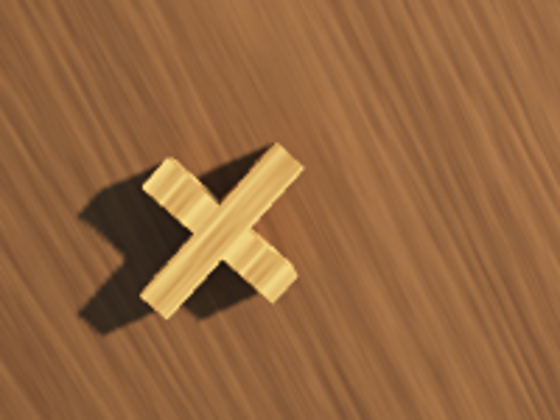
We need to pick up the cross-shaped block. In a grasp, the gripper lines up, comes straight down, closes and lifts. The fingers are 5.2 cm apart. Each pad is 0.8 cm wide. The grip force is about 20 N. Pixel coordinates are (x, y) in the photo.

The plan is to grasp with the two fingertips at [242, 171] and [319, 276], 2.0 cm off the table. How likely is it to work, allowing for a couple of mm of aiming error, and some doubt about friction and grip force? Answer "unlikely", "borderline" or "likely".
borderline
